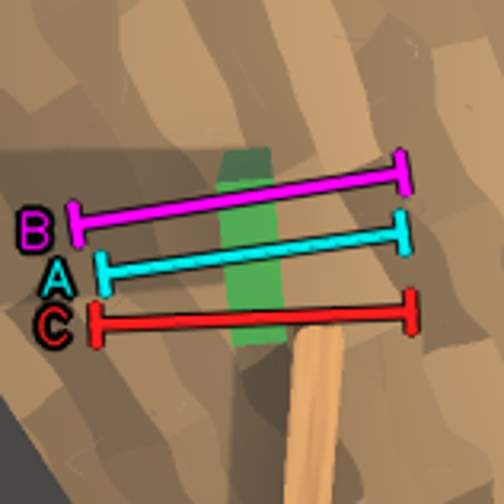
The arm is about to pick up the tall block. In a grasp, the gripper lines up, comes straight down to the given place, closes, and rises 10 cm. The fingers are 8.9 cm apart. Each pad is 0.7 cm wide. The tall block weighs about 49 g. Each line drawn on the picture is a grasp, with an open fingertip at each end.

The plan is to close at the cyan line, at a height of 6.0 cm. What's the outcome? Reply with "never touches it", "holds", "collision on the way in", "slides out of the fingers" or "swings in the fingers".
holds
